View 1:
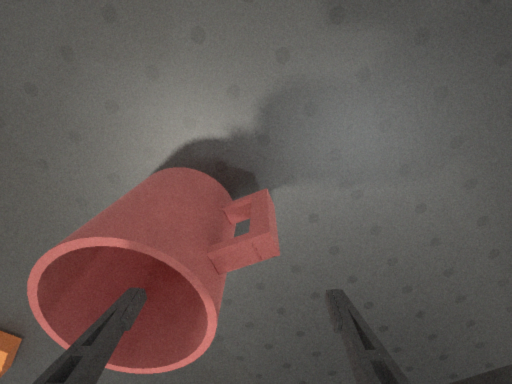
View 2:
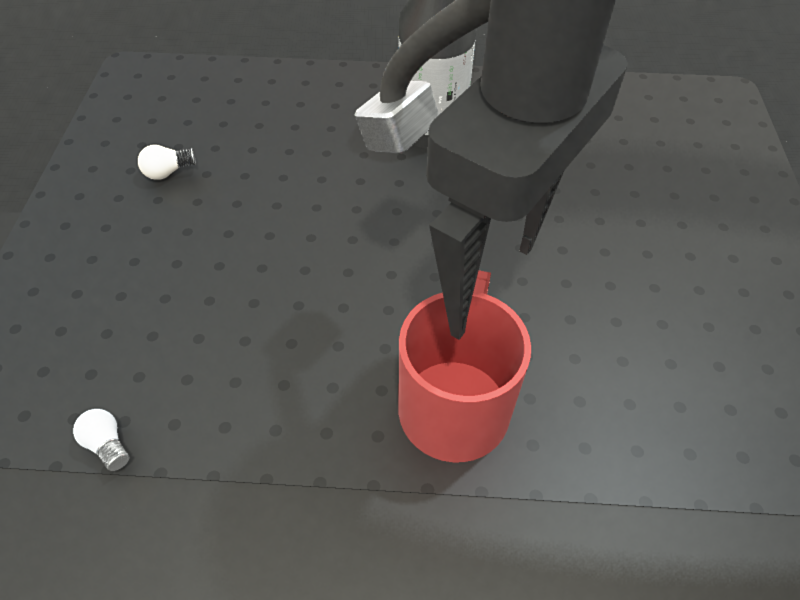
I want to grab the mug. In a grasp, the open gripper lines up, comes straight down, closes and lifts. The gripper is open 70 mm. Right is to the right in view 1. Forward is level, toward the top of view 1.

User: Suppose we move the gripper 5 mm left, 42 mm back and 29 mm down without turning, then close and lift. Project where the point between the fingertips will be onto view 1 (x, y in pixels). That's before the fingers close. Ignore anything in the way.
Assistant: (234, 309)

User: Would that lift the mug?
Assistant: No
